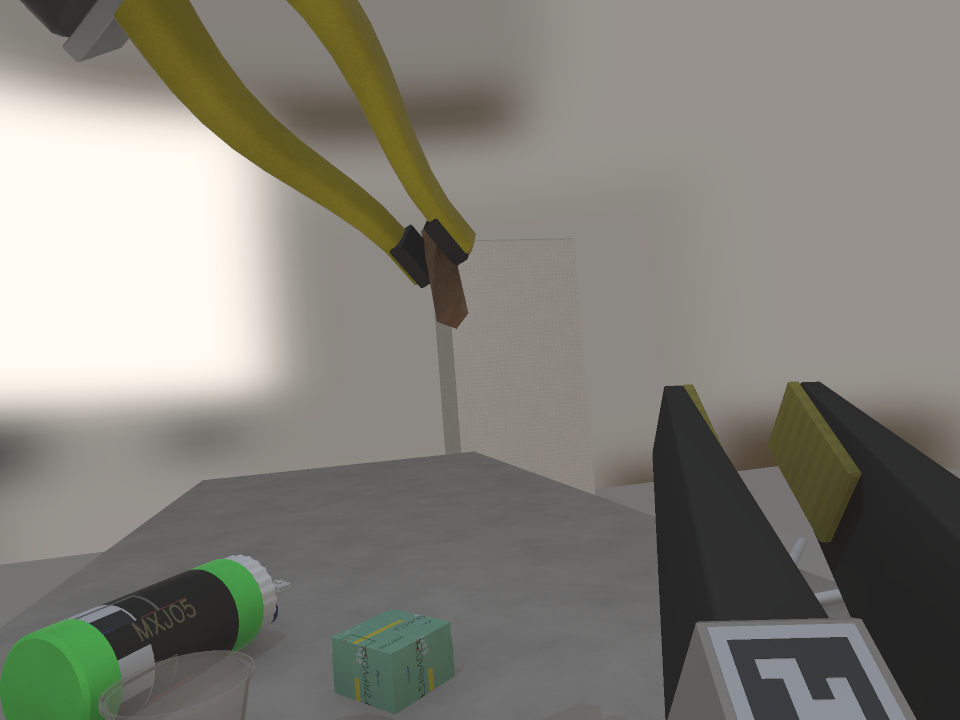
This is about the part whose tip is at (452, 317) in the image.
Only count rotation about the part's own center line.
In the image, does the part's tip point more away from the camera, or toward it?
toward

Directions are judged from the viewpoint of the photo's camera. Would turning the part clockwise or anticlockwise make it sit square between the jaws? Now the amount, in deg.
19° clockwise

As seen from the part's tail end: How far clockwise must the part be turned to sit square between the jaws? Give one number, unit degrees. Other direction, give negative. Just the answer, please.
-19

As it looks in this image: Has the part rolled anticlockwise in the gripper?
yes

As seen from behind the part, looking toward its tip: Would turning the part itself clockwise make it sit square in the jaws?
no
